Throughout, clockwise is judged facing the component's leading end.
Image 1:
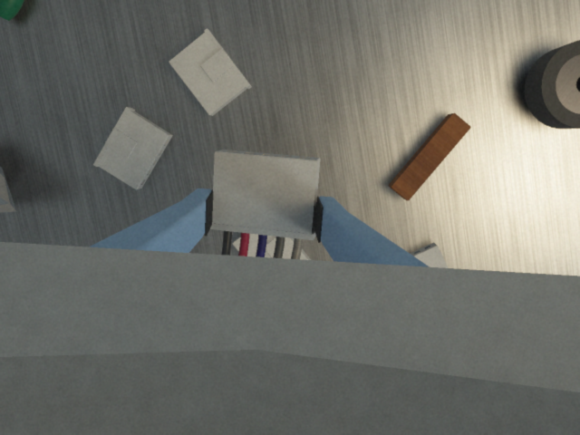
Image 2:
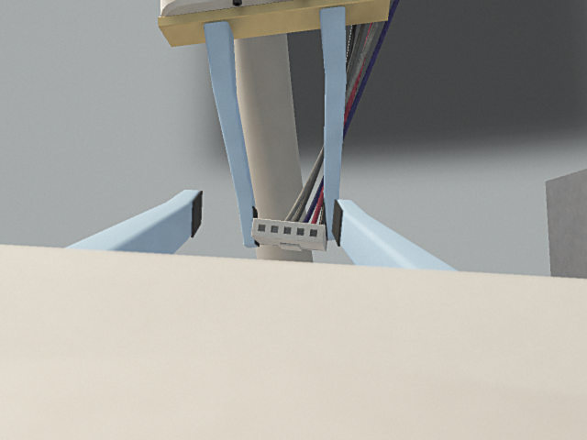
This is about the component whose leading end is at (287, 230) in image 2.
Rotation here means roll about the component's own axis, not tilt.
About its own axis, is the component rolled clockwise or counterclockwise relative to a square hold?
Clockwise
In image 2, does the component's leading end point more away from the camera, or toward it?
Toward
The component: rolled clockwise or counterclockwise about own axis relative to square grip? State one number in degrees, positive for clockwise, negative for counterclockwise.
11
